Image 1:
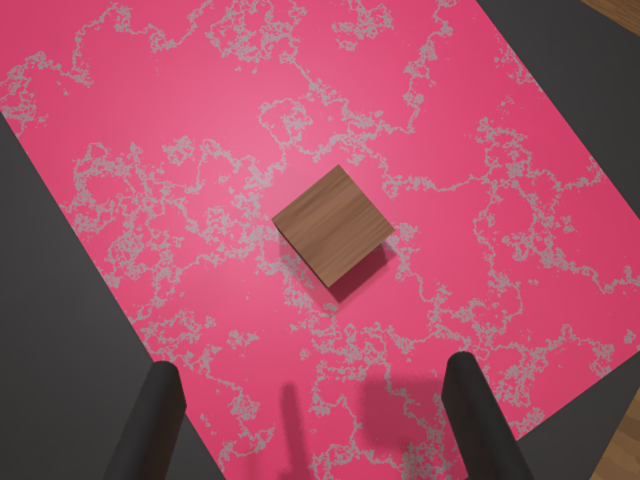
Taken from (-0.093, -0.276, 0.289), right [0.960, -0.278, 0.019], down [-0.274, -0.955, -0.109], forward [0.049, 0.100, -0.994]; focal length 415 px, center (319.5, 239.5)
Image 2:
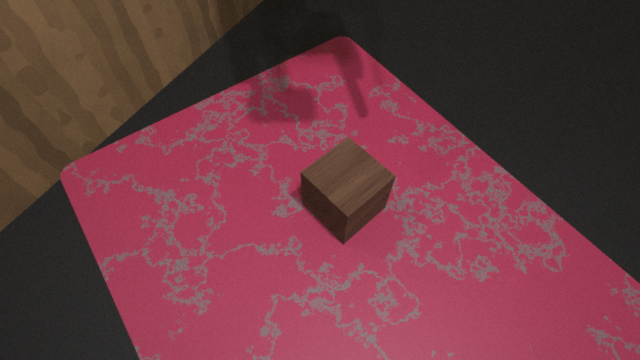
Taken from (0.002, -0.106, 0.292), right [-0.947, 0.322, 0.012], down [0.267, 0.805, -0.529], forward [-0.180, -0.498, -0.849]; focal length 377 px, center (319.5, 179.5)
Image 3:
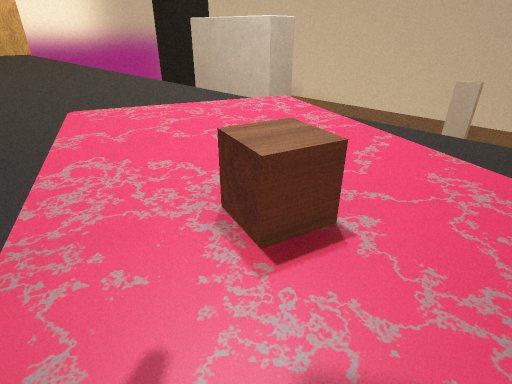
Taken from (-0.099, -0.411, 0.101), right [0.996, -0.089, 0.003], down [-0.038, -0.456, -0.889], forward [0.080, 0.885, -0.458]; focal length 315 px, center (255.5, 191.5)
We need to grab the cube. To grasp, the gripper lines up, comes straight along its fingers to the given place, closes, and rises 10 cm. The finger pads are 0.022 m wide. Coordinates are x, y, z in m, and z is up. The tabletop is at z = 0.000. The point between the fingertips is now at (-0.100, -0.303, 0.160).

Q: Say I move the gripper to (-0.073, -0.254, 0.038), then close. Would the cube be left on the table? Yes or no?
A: No

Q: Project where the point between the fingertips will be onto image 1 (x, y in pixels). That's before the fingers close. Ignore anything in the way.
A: (333, 241)

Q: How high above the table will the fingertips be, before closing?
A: 0.038 m
